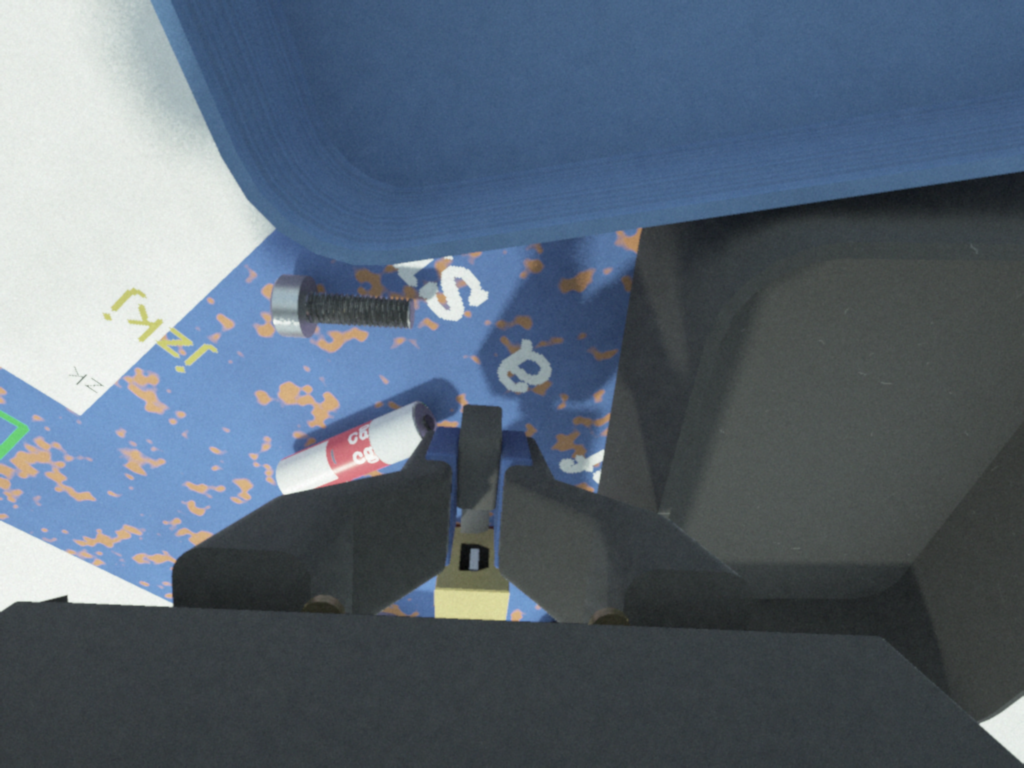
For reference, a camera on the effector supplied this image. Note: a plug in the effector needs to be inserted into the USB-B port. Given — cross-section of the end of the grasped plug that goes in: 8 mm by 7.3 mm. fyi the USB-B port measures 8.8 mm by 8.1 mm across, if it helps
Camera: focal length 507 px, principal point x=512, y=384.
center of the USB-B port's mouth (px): x=474, y=557
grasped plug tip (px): x=475, y=522
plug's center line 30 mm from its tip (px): x=480, y=440
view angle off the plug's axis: 39°
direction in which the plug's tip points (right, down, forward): [-0.09, 0.81, 0.58]
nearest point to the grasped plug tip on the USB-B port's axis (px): x=475, y=539
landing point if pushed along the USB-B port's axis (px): x=473, y=539

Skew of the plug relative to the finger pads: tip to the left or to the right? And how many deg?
0°

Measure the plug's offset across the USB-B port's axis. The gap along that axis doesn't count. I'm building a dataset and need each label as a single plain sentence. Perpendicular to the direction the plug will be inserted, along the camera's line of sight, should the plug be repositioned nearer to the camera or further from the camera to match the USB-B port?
It should be repositioned nearer to the camera.

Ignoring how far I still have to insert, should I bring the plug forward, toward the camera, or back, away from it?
I should bring it forward.
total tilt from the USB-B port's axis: 0°
